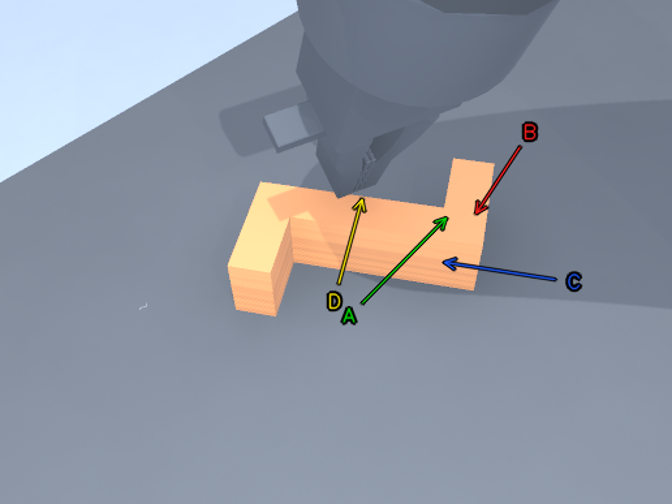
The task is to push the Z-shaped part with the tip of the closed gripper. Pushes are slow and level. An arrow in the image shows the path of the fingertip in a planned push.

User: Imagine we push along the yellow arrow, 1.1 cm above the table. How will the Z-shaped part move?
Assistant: It slides, and turns clockwise by about 35° (seen from above).
